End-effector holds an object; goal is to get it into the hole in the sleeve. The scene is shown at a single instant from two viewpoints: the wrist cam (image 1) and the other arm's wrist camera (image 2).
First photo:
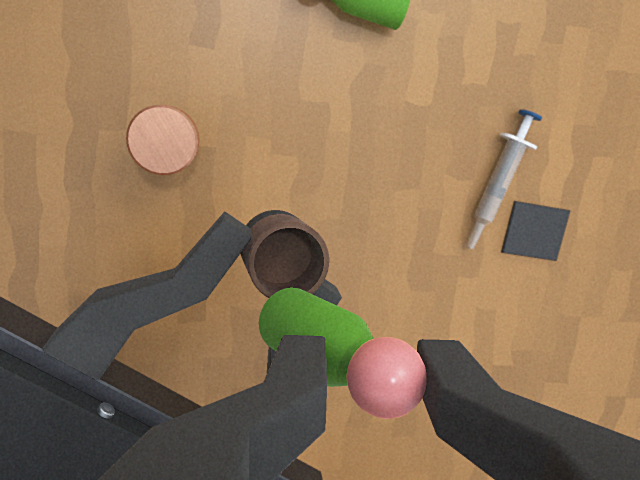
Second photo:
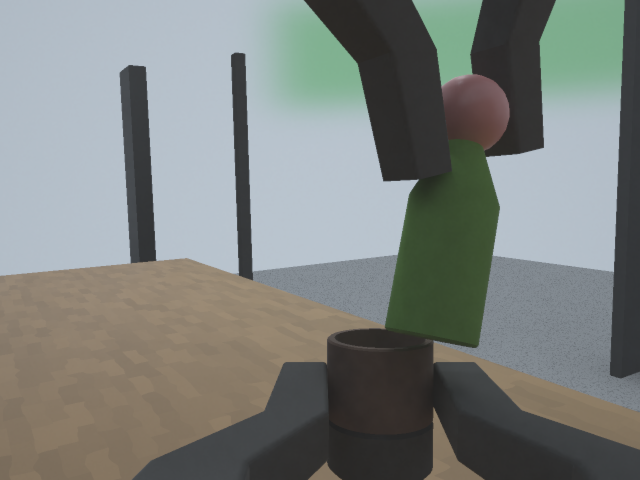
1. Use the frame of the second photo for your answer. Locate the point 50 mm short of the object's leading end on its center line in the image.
(470, 100)
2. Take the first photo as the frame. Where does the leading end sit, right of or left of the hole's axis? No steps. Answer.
left
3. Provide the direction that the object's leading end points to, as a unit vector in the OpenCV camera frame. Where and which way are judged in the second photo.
[-0.20, 0.97, -0.15]
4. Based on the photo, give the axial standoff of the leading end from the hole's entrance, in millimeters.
2.5 mm
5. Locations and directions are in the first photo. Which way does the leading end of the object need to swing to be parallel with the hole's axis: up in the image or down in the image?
up
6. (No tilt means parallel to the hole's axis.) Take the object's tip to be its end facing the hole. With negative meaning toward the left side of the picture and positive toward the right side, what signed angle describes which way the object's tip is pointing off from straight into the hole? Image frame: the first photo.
-16°
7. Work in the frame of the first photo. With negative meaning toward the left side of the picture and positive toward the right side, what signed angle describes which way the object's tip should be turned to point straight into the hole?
+16°
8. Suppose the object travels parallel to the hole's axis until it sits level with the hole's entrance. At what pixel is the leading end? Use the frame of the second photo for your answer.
(430, 351)
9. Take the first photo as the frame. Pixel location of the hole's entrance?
(289, 262)
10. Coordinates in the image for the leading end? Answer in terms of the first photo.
(288, 319)
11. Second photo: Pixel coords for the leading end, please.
(430, 339)
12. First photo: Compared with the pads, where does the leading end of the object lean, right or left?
left
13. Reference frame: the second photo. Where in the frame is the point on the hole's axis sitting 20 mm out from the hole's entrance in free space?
(380, 246)
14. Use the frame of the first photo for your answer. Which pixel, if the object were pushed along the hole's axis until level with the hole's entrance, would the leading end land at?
(286, 316)
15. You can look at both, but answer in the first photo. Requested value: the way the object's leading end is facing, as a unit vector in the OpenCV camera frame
[-0.48, -0.13, 0.87]
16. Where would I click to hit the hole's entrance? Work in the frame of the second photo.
(379, 337)
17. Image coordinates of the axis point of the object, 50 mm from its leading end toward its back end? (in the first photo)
(396, 382)
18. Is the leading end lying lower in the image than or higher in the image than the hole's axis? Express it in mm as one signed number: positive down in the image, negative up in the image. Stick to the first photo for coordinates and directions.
+15.5
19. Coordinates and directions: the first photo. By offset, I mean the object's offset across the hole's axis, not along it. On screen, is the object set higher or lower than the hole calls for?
lower
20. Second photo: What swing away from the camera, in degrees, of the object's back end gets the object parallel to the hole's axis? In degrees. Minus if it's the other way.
-12
